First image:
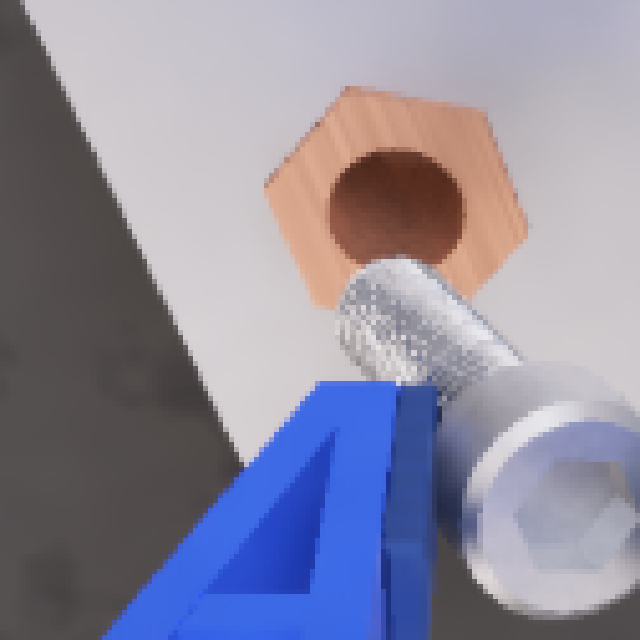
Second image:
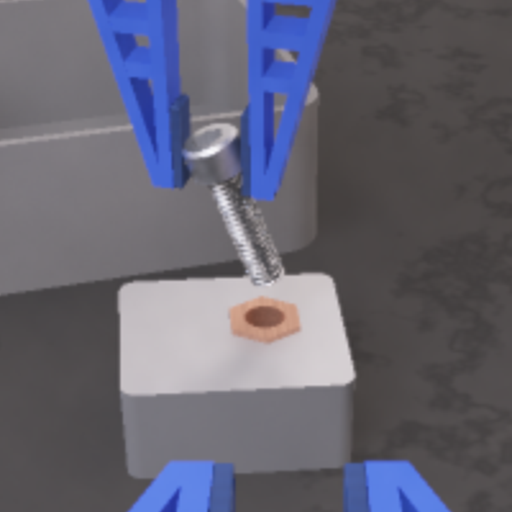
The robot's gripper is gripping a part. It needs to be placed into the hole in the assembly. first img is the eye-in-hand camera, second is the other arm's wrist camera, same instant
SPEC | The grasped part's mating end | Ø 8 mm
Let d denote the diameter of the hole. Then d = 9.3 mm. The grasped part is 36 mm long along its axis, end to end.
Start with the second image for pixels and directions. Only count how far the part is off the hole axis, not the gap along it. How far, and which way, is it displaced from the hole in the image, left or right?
0.8 mm right
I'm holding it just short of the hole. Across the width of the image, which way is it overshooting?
To the right.
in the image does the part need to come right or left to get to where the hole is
left
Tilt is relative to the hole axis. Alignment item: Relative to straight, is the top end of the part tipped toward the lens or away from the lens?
The top end is tipped 2° toward the lens.
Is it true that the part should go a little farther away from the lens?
No
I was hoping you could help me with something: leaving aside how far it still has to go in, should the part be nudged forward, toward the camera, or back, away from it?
forward
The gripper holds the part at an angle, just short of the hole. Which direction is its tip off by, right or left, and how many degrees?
Right, 20 degrees
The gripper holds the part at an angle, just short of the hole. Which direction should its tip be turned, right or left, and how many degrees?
Left, 20 degrees
